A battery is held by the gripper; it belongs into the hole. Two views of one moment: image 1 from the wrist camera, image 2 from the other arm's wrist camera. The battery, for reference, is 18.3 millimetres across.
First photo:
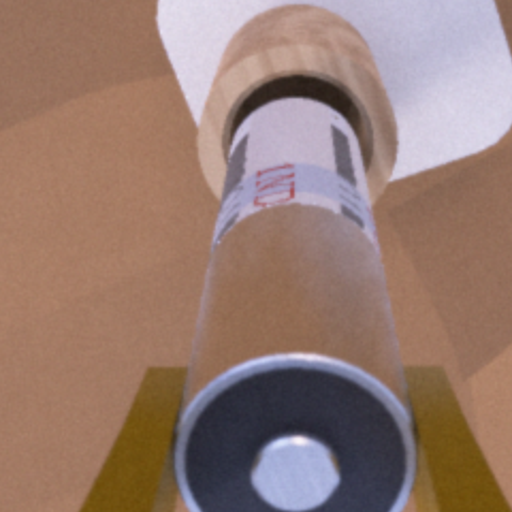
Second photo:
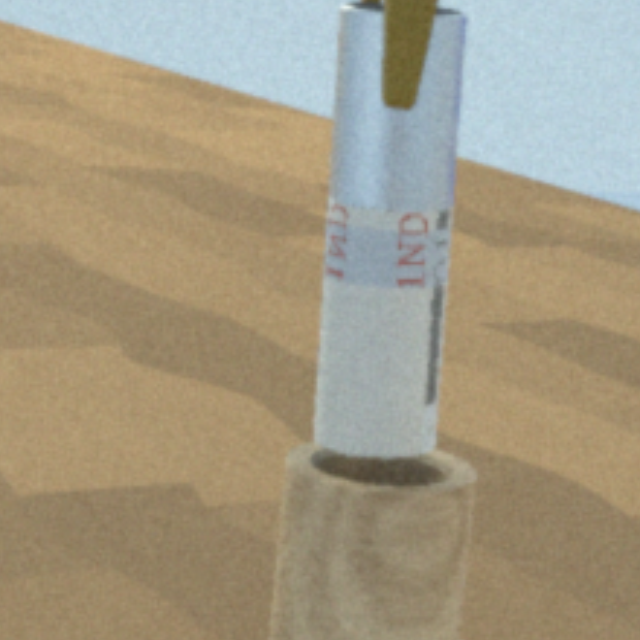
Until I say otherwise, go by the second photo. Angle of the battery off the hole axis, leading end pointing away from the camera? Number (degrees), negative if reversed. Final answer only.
0
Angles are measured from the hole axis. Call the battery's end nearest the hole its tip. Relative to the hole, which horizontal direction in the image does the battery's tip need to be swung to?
Left
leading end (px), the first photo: (295,159)
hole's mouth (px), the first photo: (298,143)
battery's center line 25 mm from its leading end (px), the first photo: (295,235)
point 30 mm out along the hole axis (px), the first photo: (298,224)
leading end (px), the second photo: (374,443)
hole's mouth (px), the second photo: (381,465)
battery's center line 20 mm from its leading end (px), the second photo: (383,313)
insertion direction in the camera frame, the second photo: [-0.11, 0.97, 0.21]
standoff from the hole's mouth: 3 mm
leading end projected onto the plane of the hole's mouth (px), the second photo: (372,464)
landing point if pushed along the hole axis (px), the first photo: (295,152)
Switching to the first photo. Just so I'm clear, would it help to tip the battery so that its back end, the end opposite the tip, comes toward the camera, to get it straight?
Yes
